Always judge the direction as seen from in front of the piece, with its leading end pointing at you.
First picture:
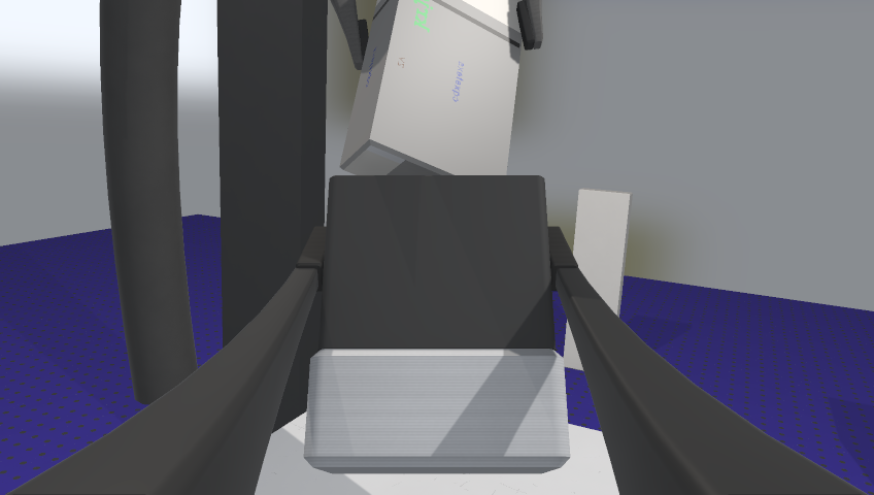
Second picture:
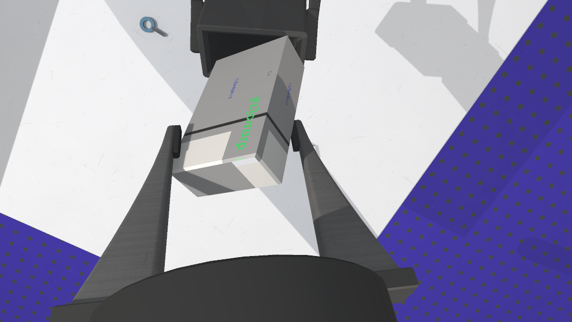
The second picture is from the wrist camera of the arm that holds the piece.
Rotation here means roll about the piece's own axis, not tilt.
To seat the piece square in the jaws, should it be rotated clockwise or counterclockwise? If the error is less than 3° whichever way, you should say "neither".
counterclockwise
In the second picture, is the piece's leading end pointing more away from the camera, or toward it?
away
